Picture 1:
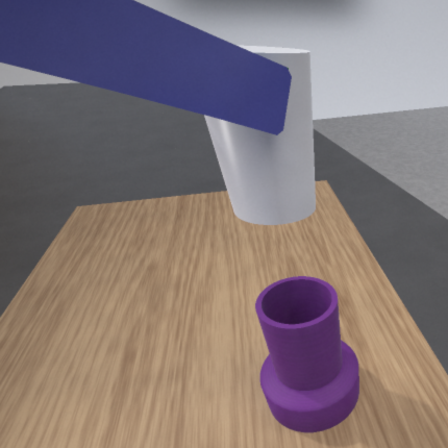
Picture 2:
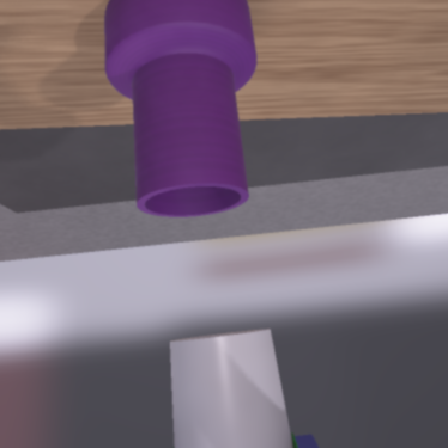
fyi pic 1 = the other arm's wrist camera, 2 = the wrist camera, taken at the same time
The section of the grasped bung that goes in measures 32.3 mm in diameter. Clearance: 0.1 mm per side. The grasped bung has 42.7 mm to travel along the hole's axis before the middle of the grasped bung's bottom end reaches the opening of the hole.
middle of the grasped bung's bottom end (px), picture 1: (275, 207)
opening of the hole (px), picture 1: (297, 300)
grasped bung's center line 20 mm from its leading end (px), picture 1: (266, 149)
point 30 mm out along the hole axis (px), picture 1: (286, 242)
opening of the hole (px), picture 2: (193, 202)
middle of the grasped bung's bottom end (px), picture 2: (220, 335)
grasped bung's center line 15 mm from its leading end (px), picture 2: (226, 389)
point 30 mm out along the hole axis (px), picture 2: (200, 293)
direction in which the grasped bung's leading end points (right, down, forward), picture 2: [-0.12, -0.94, 0.33]
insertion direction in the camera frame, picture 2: [-0.09, -0.93, 0.36]
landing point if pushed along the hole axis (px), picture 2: (207, 200)
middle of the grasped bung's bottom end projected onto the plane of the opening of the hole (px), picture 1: (293, 294)
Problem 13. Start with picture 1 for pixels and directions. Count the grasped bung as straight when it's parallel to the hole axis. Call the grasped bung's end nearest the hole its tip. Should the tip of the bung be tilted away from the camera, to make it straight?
Yes
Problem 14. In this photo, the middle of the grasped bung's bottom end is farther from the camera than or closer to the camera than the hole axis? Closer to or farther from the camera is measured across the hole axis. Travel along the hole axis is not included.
farther
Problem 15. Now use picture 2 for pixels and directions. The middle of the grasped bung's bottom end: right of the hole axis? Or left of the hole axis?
right
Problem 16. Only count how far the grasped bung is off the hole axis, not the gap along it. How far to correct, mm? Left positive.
4.7 mm
